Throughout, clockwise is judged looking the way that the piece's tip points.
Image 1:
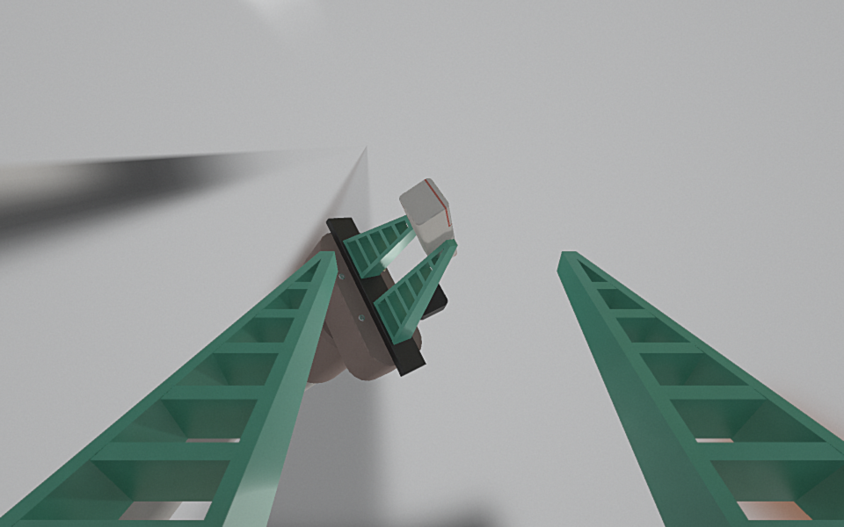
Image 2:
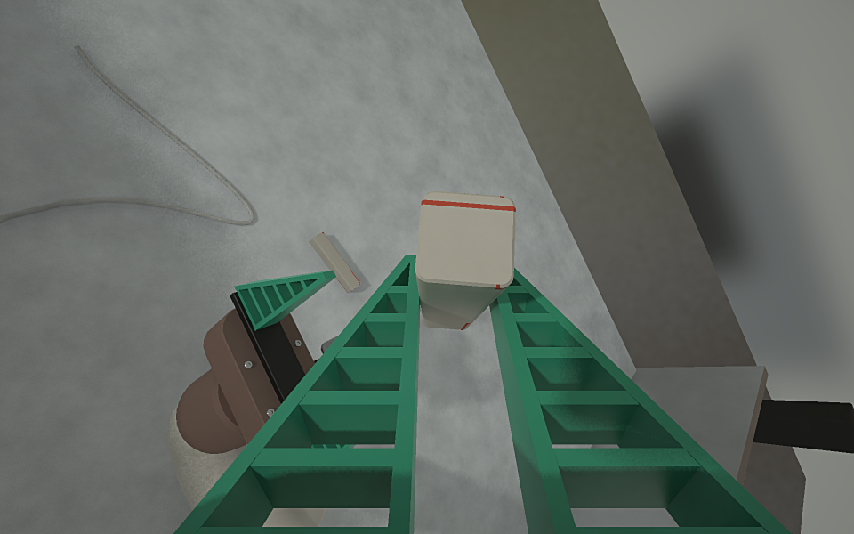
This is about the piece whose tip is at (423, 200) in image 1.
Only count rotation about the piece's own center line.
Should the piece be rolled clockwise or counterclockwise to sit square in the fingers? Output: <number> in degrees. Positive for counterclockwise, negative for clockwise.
5
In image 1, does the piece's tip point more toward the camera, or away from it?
toward
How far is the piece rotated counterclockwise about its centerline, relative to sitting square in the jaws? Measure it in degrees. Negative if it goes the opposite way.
-5
